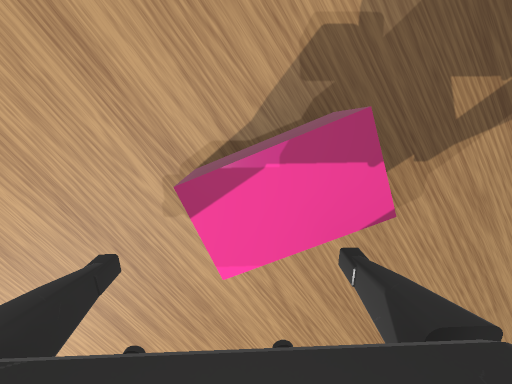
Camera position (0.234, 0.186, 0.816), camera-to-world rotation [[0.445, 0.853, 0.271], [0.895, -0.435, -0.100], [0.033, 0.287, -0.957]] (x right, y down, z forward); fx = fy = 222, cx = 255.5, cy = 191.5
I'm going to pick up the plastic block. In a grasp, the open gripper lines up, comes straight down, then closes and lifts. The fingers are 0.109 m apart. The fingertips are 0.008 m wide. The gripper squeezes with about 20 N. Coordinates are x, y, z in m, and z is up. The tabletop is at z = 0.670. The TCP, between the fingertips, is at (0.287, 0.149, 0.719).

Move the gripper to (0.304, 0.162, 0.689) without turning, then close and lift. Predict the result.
It slips out as the fingers close.
